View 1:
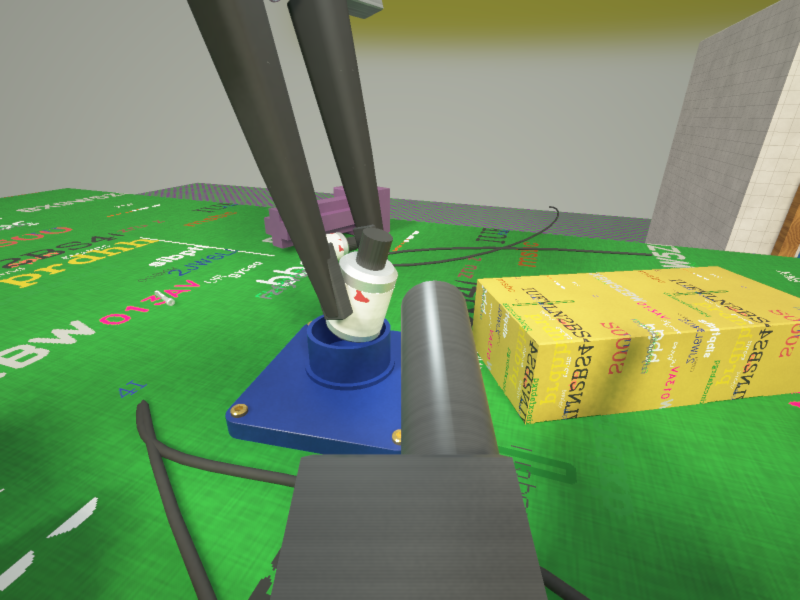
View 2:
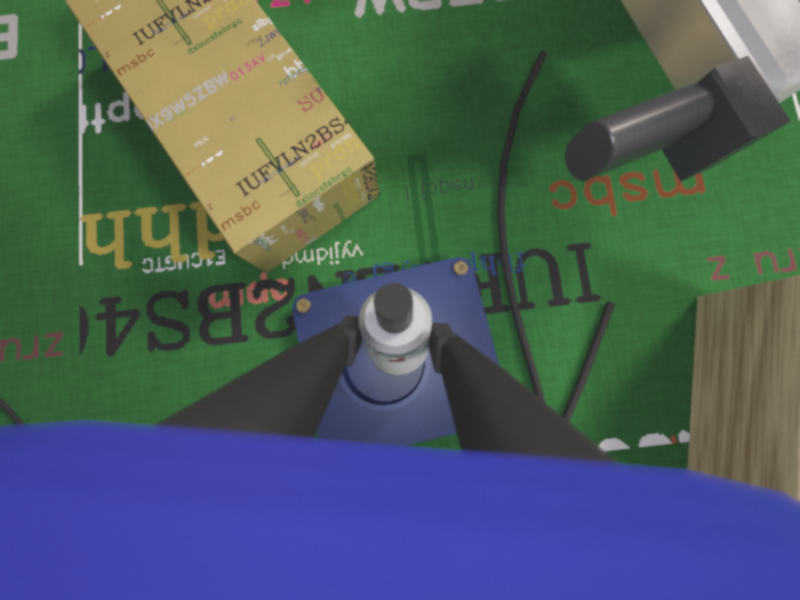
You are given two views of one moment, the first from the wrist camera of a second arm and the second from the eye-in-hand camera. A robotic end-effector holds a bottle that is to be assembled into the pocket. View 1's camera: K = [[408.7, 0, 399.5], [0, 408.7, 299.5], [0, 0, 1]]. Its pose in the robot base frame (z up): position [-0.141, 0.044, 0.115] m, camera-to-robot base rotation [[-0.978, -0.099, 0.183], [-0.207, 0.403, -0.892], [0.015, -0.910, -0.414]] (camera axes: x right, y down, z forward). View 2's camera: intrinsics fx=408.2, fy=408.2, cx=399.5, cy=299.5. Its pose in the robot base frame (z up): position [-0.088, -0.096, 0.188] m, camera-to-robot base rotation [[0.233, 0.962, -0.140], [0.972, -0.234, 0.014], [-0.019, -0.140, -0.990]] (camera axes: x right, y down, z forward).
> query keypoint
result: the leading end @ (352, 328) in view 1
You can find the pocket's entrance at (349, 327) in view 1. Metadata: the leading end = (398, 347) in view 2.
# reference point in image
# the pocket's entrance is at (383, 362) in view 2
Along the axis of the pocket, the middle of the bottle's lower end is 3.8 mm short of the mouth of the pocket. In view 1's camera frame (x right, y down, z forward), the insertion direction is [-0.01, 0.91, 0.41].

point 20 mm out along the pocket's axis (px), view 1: (347, 285)
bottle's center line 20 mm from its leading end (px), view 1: (363, 287)
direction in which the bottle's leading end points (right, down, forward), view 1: [-0.27, 0.82, 0.50]
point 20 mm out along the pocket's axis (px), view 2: (379, 363)
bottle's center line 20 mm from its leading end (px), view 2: (396, 329)
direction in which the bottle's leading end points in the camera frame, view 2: [0.03, 0.41, 0.91]
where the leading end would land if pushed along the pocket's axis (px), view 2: (398, 347)
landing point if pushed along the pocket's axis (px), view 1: (352, 336)

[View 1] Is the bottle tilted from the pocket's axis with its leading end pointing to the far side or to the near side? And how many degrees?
9° to the far side

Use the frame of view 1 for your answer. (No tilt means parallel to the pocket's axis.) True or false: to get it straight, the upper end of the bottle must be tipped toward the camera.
False

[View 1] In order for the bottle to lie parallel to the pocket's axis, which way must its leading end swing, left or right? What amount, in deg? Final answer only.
14° right

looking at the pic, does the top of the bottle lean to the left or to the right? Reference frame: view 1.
right

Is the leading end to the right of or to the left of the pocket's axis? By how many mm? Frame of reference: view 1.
1 mm right

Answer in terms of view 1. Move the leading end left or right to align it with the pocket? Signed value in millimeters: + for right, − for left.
-1

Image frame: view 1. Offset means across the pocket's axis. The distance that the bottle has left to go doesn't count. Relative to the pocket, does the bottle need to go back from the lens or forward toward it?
Back from the lens, 8 mm.
